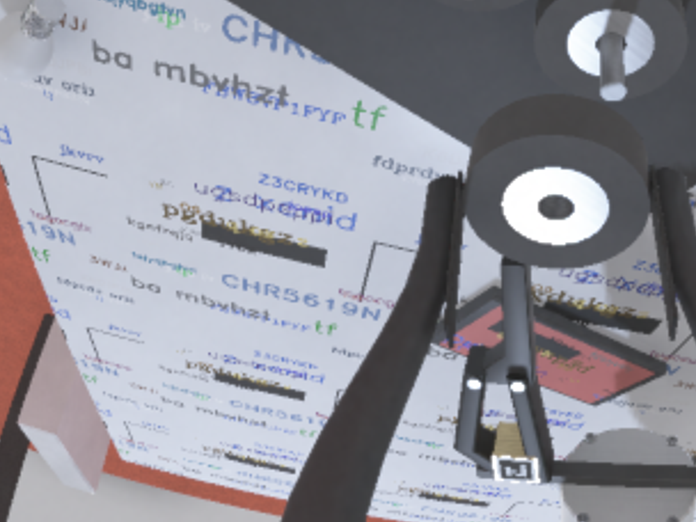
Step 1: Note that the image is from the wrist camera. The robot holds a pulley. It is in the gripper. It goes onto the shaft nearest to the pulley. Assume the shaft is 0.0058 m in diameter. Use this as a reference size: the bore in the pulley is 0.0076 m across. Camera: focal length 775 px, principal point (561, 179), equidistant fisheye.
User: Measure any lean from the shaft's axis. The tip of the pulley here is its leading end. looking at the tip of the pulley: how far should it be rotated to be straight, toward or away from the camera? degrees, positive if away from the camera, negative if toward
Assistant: -6.3°

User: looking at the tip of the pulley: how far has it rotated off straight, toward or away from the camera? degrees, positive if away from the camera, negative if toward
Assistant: +6.3°

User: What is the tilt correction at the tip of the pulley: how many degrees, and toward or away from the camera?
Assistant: 6.3° toward the camera

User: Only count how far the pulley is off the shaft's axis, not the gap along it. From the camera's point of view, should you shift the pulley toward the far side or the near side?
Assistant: The near side

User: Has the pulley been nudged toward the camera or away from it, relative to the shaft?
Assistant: Away from it

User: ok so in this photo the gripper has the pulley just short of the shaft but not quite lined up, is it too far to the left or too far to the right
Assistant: too far to the left

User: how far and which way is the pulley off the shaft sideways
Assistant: 12 mm left
